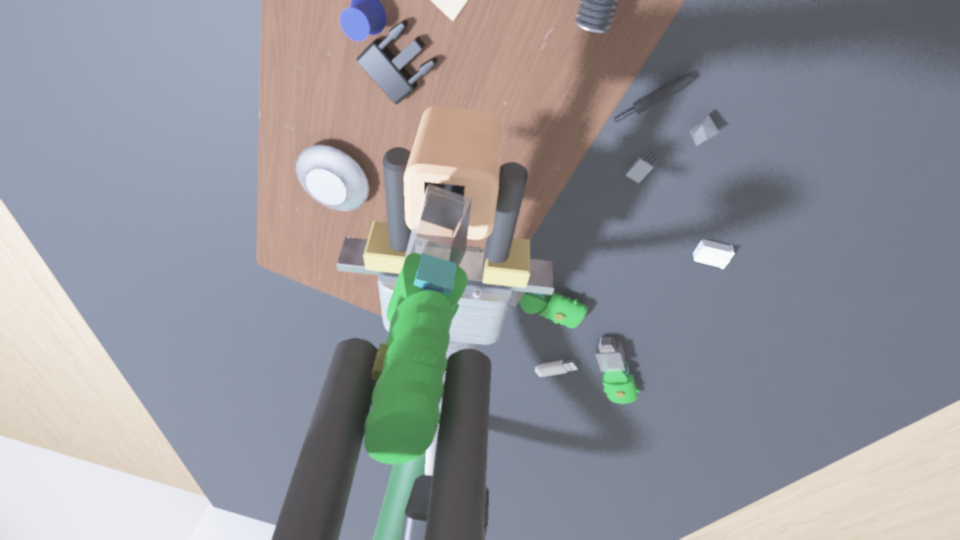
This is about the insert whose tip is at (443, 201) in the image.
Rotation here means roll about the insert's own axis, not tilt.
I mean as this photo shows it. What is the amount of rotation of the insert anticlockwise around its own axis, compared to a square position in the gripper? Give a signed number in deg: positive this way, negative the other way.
-16
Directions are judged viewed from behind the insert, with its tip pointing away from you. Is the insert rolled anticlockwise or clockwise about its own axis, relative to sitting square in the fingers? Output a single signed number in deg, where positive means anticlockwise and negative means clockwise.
-16
